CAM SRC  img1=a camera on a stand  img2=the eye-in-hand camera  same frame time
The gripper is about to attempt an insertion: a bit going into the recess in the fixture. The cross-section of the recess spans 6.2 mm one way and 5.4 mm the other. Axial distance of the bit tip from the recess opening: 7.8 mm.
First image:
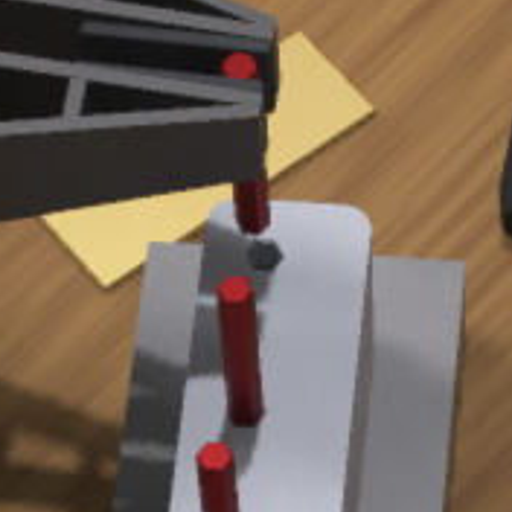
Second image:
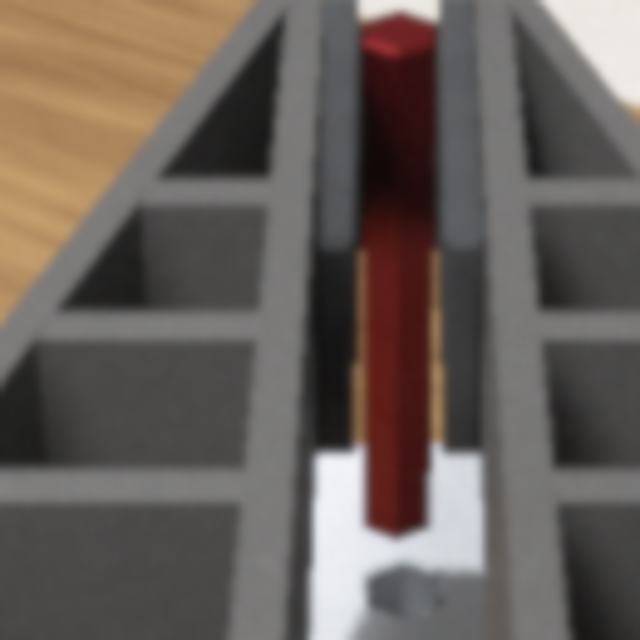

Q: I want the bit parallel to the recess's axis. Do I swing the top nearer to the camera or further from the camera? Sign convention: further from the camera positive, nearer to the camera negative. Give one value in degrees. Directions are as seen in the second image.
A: 0
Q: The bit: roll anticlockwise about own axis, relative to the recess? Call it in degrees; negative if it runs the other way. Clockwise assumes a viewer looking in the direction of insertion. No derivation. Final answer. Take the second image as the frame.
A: -3
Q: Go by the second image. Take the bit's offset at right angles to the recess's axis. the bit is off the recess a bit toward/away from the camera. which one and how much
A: toward, 1 mm
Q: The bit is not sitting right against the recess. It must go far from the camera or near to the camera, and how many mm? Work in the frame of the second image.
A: Far from the camera, by 1 mm.
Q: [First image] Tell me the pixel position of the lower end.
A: (253, 222)
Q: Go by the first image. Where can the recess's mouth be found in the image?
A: (264, 255)
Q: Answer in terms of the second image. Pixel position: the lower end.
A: (396, 518)
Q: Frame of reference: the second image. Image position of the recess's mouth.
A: (404, 586)
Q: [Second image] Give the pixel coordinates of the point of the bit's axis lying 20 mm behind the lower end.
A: (397, 290)
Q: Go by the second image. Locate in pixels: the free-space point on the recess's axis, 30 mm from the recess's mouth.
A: (405, 251)
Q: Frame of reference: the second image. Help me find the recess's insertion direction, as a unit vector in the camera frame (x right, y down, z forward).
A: [0.00, 0.87, 0.50]
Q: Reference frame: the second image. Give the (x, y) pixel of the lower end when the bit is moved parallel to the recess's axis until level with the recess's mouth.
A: (396, 600)
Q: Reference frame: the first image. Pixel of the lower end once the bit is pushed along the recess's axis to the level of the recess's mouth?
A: (255, 251)
